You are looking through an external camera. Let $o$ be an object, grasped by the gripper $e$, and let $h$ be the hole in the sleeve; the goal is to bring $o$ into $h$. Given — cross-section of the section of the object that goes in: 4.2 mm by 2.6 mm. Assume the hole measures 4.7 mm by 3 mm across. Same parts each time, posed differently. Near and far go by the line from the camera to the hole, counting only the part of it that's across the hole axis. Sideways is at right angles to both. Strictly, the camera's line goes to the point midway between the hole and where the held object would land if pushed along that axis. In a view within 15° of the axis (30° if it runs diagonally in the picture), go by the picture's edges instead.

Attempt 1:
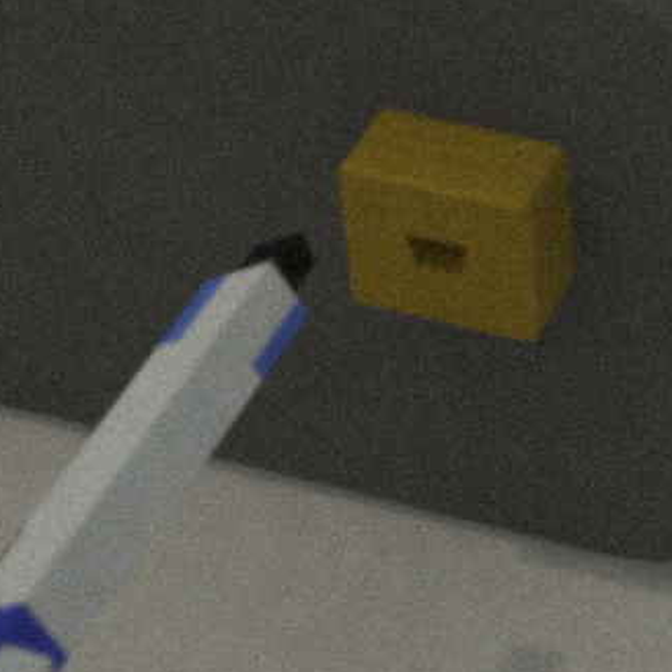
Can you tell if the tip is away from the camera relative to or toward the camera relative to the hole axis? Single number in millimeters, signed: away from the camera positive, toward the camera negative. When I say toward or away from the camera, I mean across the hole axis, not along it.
-3.9
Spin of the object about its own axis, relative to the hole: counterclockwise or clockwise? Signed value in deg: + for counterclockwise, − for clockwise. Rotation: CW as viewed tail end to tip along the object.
+30.8
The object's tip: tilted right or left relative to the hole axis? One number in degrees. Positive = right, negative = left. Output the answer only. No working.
-0.5
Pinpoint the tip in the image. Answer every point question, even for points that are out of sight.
(290, 250)
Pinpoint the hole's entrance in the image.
(437, 257)
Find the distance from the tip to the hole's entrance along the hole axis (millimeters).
10.6 mm

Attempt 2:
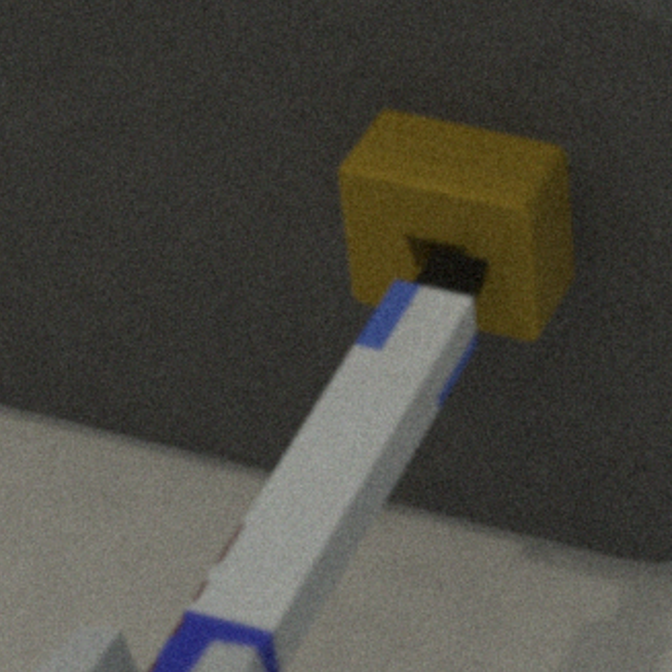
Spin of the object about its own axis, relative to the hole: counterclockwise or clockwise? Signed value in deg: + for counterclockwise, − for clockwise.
-0.9
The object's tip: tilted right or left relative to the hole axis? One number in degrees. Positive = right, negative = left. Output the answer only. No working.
-1.5
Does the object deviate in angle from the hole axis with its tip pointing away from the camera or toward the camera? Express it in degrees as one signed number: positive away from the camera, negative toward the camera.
-1.2
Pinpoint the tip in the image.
(464, 266)
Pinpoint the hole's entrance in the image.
(437, 257)
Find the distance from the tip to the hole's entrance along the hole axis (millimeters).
0.2 mm

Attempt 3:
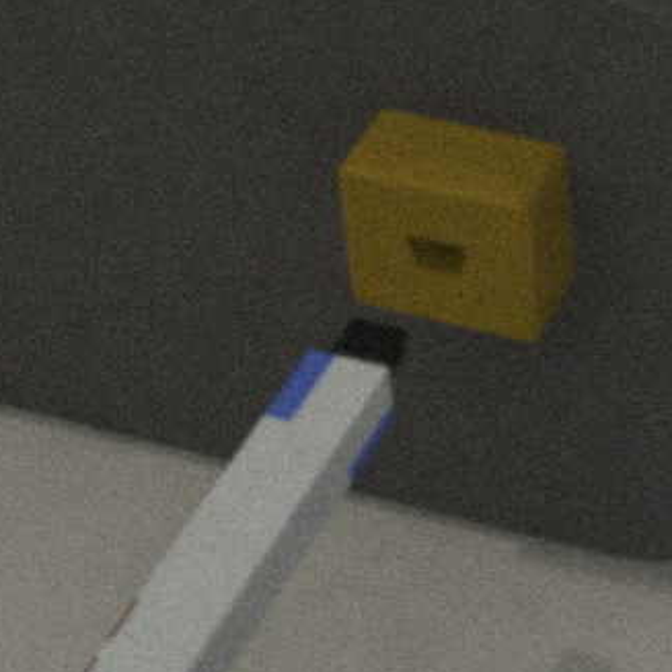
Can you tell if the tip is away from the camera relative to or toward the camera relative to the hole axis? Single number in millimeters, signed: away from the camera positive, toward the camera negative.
0.0
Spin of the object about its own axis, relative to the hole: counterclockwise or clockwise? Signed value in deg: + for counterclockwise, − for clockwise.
0.0
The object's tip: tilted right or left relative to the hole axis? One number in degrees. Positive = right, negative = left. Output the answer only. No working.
0.0
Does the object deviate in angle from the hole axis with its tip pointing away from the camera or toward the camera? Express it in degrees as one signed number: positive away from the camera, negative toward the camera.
0.0
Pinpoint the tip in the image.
(383, 336)
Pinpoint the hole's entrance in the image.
(437, 257)
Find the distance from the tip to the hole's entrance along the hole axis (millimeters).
8.8 mm

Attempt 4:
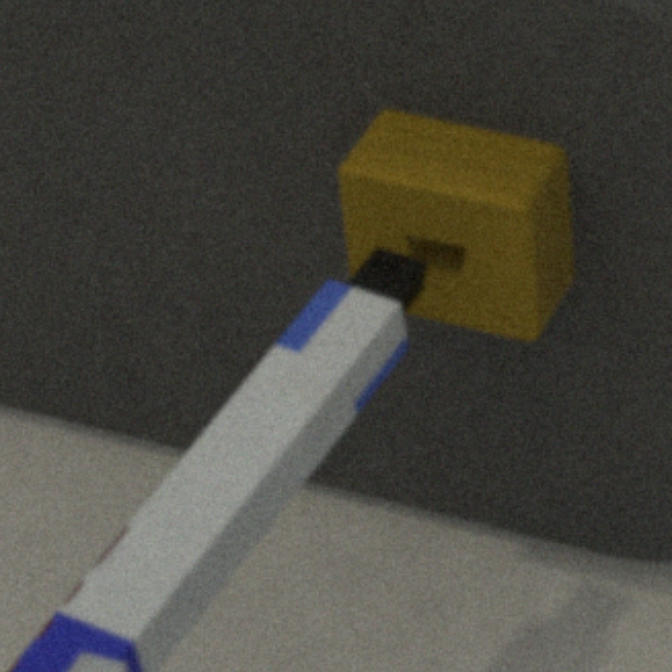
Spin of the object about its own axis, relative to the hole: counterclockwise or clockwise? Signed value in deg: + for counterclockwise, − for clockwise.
0.0
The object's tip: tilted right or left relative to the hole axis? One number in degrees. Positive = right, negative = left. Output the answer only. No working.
+3.4
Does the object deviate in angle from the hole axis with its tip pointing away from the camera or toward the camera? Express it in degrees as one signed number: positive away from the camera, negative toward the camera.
-8.3
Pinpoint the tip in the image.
(406, 266)
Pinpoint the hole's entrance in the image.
(437, 257)
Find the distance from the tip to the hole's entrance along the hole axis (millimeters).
2.1 mm

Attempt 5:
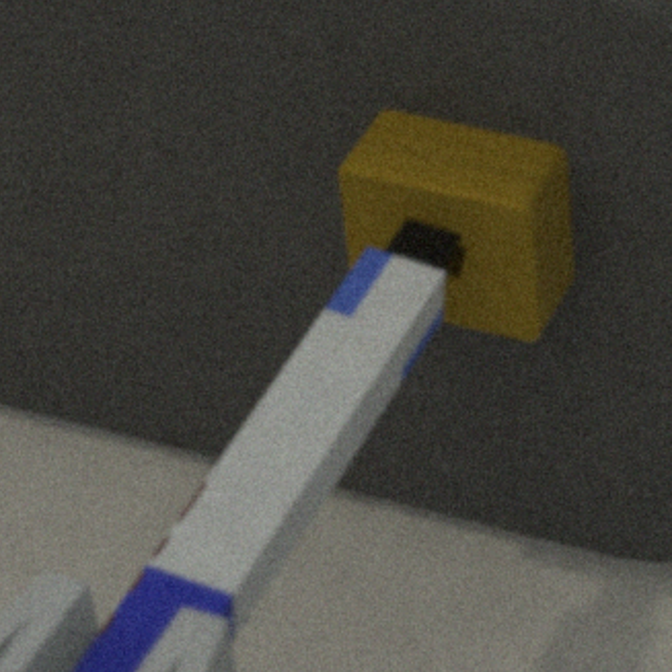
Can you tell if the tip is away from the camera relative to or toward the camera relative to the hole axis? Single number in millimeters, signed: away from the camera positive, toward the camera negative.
-1.6
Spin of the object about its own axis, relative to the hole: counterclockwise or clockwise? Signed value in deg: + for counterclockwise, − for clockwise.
-7.0
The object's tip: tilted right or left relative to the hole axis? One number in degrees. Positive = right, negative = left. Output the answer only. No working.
-0.3
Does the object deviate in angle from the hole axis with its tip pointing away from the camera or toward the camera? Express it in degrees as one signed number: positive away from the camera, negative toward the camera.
-0.5
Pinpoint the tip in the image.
(435, 238)
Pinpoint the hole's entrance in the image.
(437, 257)
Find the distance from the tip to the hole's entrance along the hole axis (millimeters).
0.2 mm

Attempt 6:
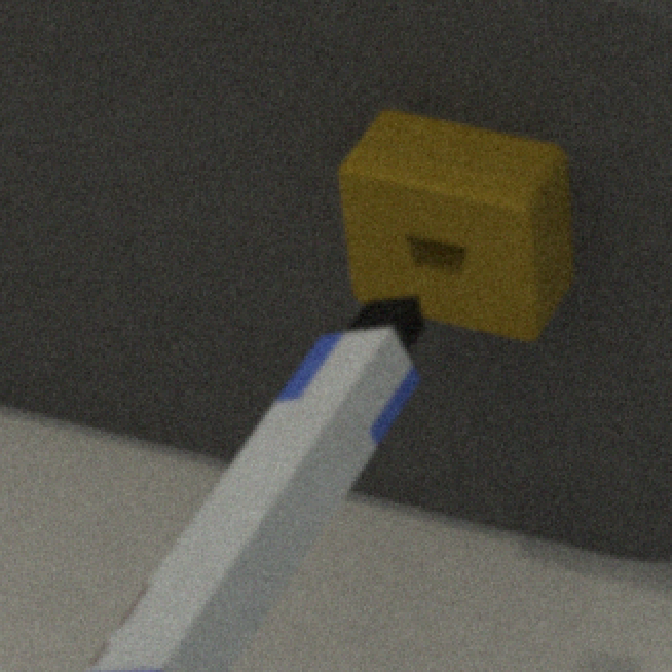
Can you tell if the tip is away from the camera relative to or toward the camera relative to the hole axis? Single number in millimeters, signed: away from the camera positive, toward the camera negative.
-3.1
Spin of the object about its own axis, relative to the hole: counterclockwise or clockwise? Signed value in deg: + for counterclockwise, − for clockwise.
+22.9
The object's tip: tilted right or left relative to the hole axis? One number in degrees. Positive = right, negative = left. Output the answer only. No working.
0.0
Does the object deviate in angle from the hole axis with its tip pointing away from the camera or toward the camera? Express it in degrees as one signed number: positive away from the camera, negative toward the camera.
-0.1
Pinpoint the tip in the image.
(402, 310)
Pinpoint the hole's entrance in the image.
(437, 257)
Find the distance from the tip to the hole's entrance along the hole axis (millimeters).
8.7 mm

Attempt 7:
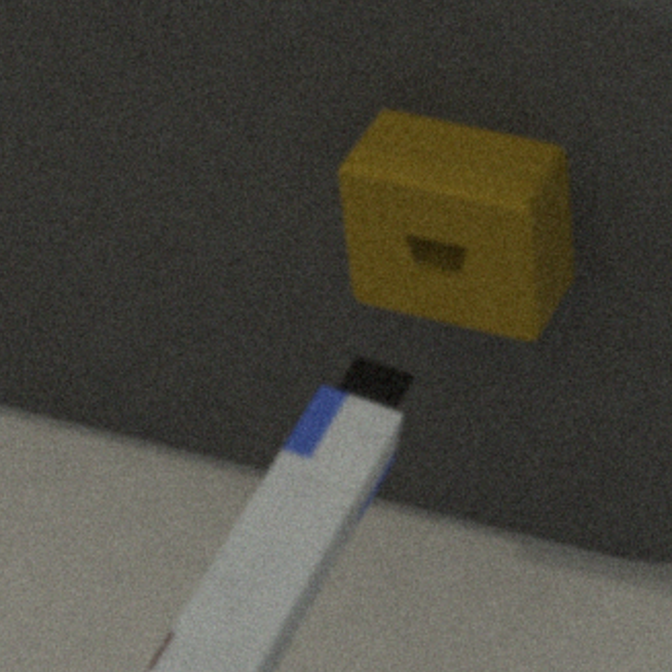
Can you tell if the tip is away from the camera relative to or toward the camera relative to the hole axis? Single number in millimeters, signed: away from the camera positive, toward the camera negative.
+0.5
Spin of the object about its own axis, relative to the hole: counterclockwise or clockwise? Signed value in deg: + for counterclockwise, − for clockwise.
-12.3
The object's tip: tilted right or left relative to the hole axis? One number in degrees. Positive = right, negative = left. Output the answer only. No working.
-2.2
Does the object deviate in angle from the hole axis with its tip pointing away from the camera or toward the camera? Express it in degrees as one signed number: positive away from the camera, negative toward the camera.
+5.1
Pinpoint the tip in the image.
(384, 377)
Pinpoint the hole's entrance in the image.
(437, 257)
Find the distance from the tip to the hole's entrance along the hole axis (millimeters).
11.3 mm

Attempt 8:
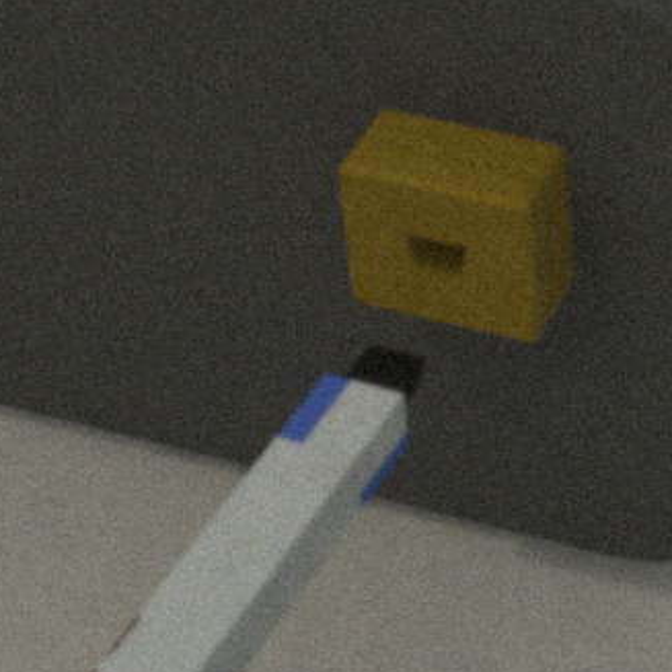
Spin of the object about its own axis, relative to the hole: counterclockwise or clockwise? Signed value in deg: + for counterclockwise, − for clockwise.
0.0
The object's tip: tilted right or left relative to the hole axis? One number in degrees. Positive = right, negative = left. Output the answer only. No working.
+2.6
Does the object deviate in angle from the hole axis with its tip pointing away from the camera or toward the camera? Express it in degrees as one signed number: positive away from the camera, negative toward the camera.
+0.8
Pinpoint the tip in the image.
(400, 363)
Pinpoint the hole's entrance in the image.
(437, 257)
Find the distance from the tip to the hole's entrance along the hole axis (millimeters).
10.1 mm
